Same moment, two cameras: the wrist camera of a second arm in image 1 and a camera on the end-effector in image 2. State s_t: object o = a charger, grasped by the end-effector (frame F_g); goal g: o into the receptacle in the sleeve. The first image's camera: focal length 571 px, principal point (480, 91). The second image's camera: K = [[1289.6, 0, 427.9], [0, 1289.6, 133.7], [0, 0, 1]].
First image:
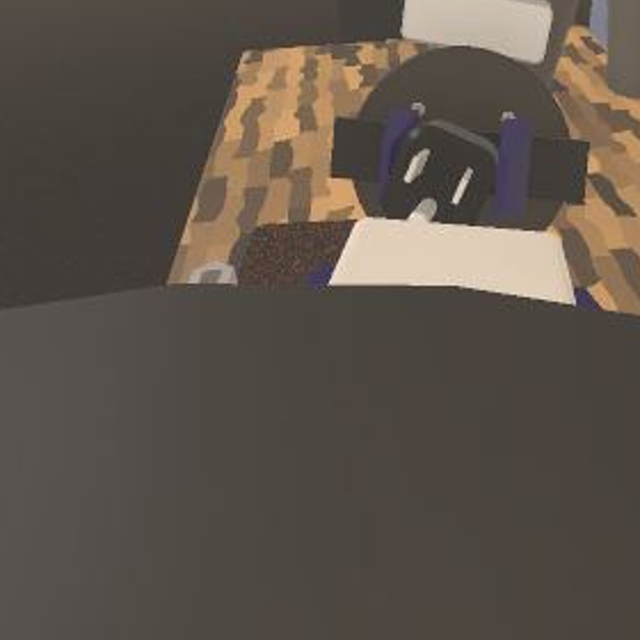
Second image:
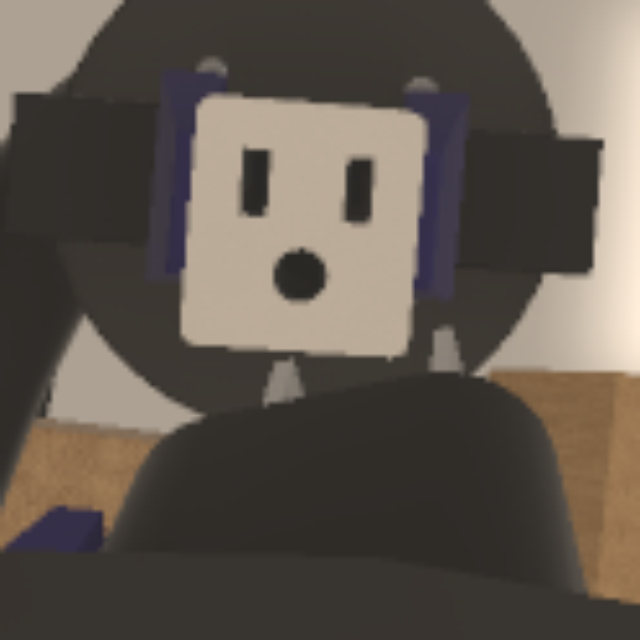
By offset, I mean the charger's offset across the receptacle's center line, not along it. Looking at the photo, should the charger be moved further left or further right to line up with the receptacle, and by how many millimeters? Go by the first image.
Further right, 8 mm

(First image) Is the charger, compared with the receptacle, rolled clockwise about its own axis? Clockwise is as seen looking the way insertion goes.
No

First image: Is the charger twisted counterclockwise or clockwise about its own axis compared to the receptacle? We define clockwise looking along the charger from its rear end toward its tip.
Counterclockwise

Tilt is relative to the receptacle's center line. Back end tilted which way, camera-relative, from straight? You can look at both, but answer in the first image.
Away from the camera.

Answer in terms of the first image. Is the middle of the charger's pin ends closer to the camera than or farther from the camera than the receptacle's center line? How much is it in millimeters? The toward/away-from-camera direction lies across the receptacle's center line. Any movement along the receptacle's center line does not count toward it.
Farther, 11 mm

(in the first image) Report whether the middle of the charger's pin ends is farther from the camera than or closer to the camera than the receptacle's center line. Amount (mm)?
Farther, 11 mm
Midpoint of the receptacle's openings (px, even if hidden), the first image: (450, 322)
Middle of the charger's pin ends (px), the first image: (426, 200)
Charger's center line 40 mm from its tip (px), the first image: (446, 174)
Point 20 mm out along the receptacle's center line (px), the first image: (457, 246)
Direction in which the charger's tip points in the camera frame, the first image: [-0.06, 0.01, -1.00]
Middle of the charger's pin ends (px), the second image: (387, 436)
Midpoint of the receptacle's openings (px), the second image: (303, 228)
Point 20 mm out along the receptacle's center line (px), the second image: (301, 247)
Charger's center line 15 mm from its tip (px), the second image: (376, 546)
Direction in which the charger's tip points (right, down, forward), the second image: [0.02, -0.28, 0.96]
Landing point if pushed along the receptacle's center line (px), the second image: (364, 314)
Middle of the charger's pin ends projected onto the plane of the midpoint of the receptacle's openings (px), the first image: (388, 376)

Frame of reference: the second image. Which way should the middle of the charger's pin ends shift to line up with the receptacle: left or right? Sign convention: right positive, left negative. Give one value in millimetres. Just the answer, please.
-7

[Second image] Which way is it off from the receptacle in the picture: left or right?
Right
